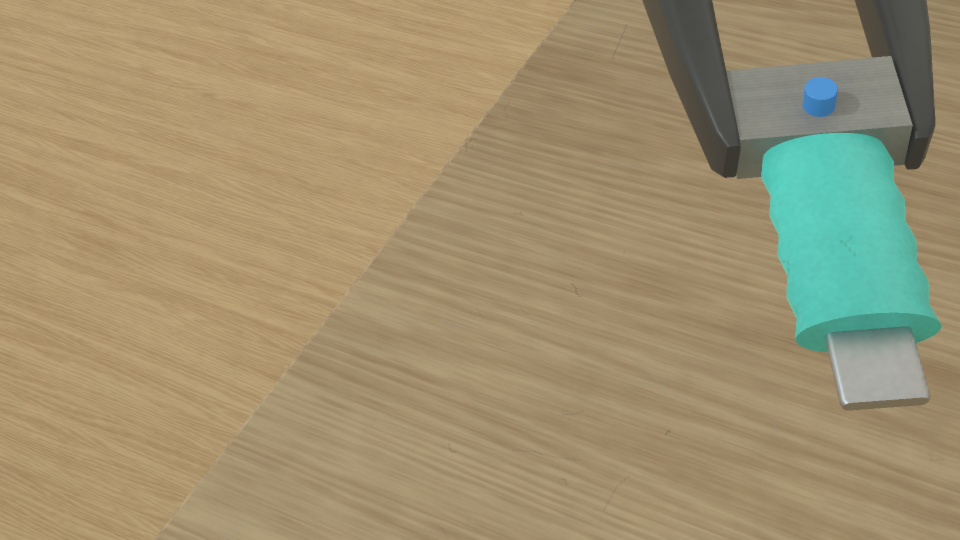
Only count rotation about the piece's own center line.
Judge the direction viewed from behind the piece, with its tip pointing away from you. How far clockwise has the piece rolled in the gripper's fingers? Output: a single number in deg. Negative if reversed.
+3
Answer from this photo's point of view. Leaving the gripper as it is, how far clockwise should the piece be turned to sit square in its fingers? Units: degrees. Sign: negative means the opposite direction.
+3
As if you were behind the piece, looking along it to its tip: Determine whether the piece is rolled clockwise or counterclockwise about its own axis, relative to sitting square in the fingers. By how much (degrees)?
clockwise, 3°
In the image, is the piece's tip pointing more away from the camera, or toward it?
toward
